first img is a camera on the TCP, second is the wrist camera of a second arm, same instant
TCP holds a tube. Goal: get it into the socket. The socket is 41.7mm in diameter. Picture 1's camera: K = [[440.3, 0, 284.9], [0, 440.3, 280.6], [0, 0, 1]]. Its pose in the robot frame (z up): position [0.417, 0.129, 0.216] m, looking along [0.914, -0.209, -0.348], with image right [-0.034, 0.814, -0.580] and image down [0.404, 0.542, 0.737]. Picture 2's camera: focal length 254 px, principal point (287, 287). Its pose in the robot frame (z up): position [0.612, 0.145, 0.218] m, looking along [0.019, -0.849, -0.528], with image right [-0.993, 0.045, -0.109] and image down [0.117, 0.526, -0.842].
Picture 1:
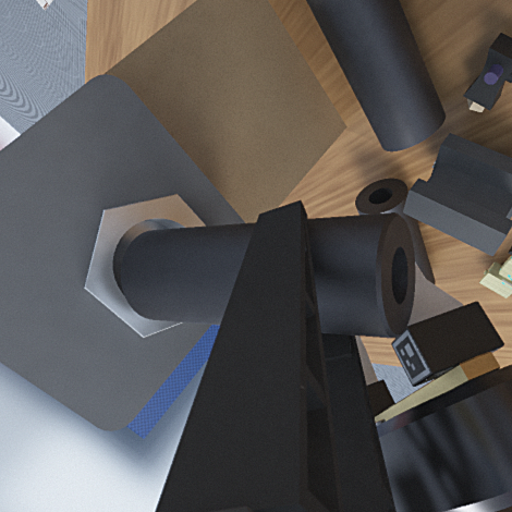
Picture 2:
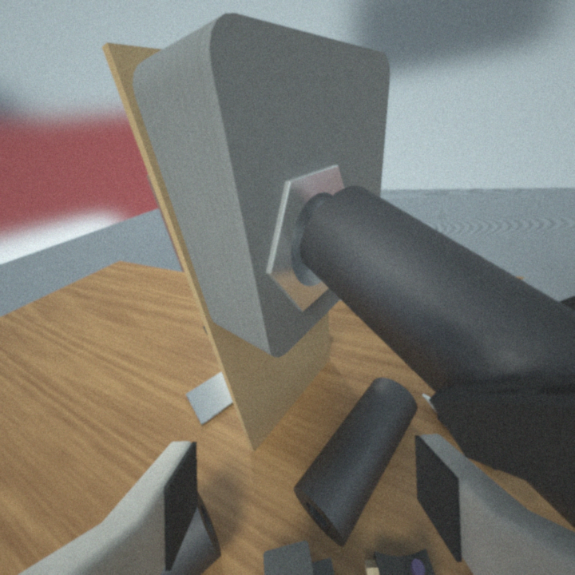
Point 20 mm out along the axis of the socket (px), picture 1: (177, 266)
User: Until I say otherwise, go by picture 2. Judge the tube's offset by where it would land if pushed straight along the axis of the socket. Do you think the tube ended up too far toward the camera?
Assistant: Yes
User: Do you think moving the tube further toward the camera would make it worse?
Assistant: Yes
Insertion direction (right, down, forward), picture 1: [-0.57, -0.06, 0.82]
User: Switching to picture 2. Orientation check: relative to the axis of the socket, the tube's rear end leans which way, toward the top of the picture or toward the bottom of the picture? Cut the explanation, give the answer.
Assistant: Down
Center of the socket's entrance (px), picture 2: (319, 241)
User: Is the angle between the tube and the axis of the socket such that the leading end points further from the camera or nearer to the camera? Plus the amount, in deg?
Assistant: Further, 7°
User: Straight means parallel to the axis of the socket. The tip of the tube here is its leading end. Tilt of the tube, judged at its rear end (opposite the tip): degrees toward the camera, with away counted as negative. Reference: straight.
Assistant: 7°
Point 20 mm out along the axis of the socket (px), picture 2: (361, 249)
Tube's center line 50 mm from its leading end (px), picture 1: (254, 275)
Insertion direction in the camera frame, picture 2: [-0.77, -0.26, 0.58]
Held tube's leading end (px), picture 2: (337, 231)
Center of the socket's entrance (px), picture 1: (161, 264)
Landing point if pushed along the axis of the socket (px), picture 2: (319, 228)
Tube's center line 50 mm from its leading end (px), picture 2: (443, 313)
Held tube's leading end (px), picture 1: (158, 275)
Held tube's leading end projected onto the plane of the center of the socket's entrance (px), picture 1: (151, 274)
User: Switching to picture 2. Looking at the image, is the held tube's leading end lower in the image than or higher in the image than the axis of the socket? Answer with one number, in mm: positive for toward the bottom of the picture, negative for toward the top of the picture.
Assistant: -5.5
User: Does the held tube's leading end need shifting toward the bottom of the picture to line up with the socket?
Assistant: Yes
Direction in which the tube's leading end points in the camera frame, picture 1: [-0.86, -0.01, 0.51]
